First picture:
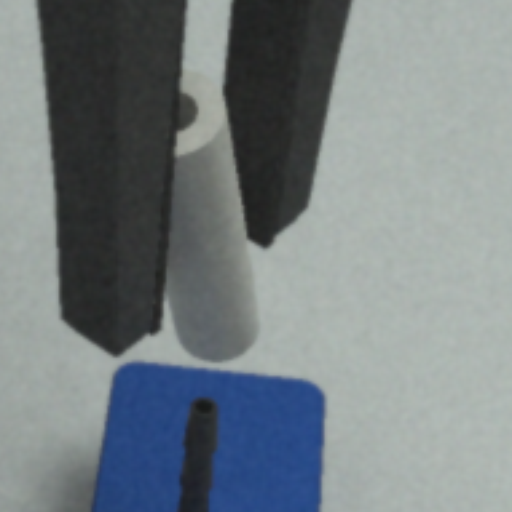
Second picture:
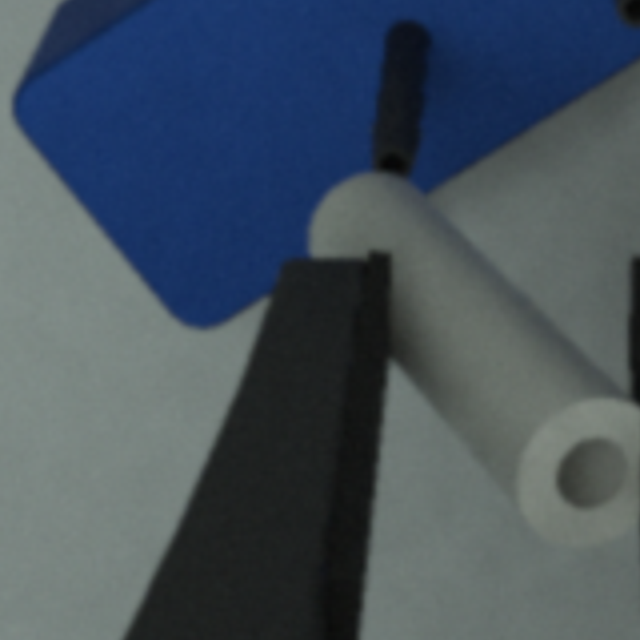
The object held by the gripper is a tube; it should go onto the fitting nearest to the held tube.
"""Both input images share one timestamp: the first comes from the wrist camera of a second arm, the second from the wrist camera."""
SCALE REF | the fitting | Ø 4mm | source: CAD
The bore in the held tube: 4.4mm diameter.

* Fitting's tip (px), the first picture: x=204, y=406
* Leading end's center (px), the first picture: x=218, y=325
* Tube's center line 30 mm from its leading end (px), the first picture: x=188, y=185
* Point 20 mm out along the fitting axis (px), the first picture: x=217, y=278
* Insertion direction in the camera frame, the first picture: [0.04, 0.71, 0.70]
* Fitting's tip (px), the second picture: x=392, y=165
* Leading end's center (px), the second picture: x=370, y=232
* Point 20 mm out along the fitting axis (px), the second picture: x=378, y=279
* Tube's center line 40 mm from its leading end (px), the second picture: x=574, y=454
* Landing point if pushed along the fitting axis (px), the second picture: x=379, y=165
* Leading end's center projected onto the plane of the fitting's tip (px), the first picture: x=209, y=401

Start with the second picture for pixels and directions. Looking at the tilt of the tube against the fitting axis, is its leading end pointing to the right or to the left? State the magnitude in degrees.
Left, 20°

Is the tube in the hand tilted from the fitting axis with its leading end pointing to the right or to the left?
Left

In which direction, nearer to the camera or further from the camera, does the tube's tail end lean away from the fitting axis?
Nearer

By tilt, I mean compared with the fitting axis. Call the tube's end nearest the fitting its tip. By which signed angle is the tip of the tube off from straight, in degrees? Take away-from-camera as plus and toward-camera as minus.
+7°

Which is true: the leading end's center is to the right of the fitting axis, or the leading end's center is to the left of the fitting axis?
Left

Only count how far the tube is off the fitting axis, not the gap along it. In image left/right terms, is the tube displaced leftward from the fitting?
Yes

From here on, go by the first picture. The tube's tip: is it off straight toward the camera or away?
Away, by 20°.
